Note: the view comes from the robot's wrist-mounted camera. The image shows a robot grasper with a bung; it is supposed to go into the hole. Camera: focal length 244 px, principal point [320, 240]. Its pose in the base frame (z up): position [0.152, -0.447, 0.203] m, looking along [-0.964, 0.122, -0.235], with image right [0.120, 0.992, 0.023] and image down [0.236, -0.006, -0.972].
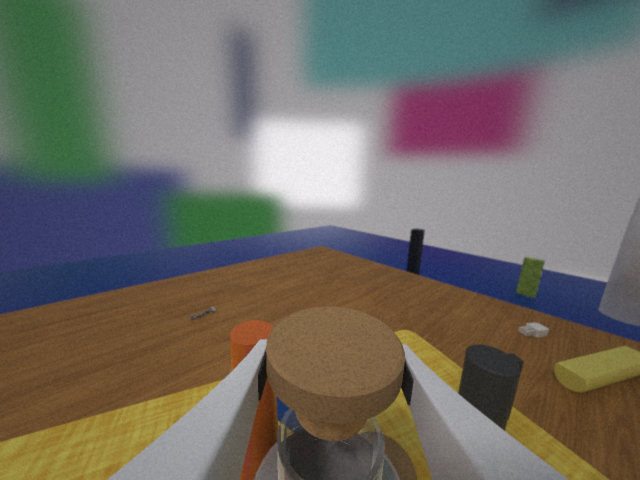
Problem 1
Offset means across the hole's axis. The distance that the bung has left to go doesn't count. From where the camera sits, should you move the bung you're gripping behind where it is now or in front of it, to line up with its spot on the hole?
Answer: In front

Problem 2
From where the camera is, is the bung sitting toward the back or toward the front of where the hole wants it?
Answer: back

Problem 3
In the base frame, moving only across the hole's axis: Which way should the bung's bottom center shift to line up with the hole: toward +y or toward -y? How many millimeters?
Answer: 1 mm -y

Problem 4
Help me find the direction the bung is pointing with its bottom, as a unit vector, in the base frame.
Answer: [0.02, -0.01, -1.00]

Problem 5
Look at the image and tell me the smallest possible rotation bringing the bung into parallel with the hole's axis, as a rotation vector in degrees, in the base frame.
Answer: [1, 1, 0]

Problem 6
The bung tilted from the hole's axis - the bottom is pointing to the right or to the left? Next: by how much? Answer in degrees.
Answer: 1° left
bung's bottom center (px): [331, 403]
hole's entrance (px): [330, 432]
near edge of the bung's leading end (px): [329, 440]
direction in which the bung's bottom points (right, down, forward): [-0.03, 0.98, 0.22]
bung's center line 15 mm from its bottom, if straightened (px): [332, 369]
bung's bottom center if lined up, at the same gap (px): [331, 414]
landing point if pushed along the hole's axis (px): [330, 420]
